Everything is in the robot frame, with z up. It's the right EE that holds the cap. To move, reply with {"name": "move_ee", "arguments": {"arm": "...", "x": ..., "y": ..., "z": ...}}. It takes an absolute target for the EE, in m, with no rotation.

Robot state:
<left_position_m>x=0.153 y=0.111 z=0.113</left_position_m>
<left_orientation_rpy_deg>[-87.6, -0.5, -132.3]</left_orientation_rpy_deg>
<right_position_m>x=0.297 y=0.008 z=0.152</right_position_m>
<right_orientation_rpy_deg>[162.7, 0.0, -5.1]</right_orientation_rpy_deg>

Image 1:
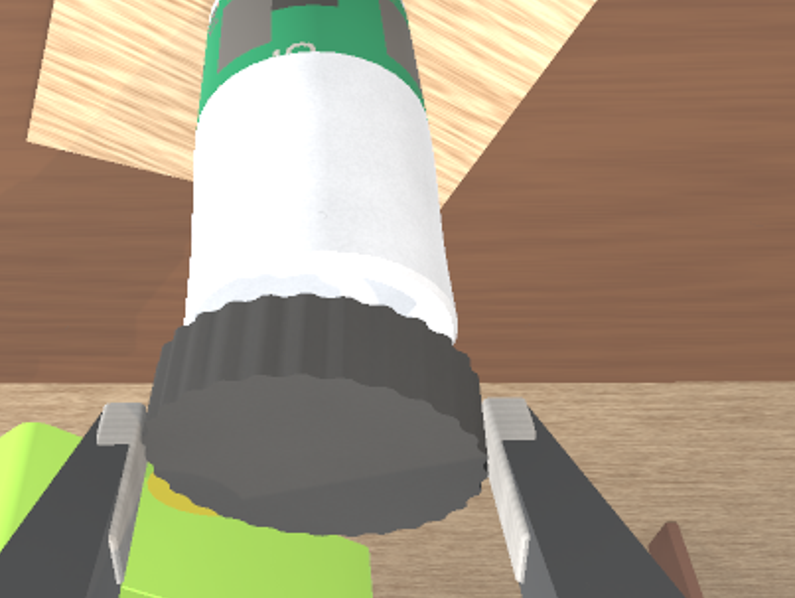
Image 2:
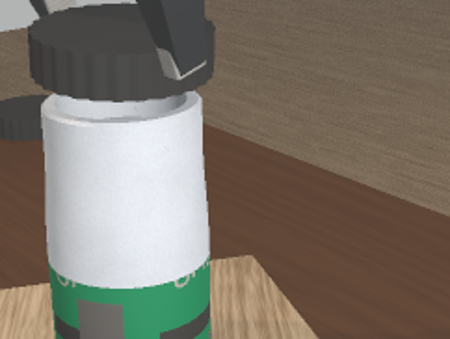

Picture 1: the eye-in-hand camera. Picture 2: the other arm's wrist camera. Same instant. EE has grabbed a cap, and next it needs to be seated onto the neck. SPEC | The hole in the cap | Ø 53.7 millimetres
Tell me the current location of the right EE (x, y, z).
x=0.297 y=0.008 z=0.152
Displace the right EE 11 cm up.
{"name": "move_ee", "arguments": {"arm": "right", "x": 0.297, "y": 0.008, "z": 0.262}}
